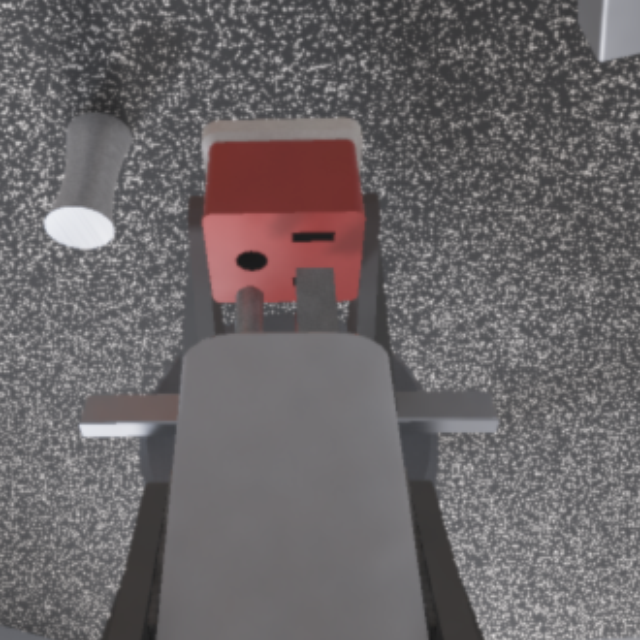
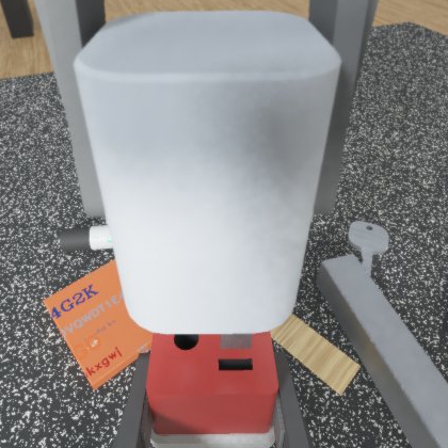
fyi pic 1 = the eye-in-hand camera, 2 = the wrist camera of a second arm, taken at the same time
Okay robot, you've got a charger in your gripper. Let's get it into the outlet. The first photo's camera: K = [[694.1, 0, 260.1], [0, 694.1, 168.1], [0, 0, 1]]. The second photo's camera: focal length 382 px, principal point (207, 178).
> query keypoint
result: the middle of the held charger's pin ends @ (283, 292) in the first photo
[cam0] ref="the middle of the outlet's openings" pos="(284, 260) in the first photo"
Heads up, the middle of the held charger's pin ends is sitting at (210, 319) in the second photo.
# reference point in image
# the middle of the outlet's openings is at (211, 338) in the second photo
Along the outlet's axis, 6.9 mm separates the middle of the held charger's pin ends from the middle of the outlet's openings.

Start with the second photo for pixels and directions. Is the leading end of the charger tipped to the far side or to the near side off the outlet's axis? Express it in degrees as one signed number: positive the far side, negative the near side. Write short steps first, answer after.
If it were straight, the charger would be seen about 35° from end-on
It's seen about 35° from end-on
Its rear end leans 35 - 35 = 0°
Answer: 0
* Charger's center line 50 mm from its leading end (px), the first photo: (291, 631)
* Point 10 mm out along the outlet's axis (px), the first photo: (285, 306)
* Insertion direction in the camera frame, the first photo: [0.01, -0.69, 0.72]
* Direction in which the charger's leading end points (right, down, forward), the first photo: [0.01, -0.69, 0.72]
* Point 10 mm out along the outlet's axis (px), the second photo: (211, 311)
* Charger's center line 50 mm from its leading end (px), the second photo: (207, 112)
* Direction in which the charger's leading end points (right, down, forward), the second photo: [0.01, 0.82, 0.57]
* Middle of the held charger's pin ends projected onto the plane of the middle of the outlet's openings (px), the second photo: (210, 338)
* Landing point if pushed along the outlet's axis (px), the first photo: (283, 260)
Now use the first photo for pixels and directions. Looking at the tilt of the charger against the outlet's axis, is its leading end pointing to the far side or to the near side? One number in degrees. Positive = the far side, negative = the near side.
0
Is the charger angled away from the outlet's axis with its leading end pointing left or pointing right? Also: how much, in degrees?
0 deg
